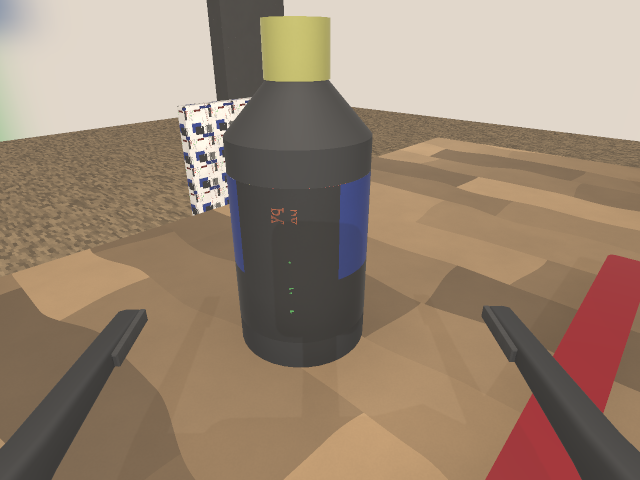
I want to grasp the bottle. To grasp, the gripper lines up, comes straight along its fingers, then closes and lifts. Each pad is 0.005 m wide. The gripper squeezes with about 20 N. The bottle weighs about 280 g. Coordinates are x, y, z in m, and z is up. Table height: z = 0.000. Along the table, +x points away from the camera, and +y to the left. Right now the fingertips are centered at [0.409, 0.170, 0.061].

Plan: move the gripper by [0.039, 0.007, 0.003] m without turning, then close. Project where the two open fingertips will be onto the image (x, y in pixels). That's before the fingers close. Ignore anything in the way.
[164, 252] and [432, 249]

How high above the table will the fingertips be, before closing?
0.064 m

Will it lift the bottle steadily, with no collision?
No

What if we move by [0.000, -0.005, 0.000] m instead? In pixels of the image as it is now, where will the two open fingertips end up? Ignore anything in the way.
[162, 313] and [496, 310]

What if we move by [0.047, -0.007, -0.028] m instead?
[213, 303] and [451, 301]

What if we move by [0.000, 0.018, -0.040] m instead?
[118, 403] and [415, 399]

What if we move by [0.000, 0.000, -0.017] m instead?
[156, 353] and [473, 350]

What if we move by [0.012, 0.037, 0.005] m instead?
[50, 282] and [366, 279]

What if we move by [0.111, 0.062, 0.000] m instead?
[110, 198] and [304, 197]

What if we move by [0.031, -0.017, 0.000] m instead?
[219, 266] and [496, 264]
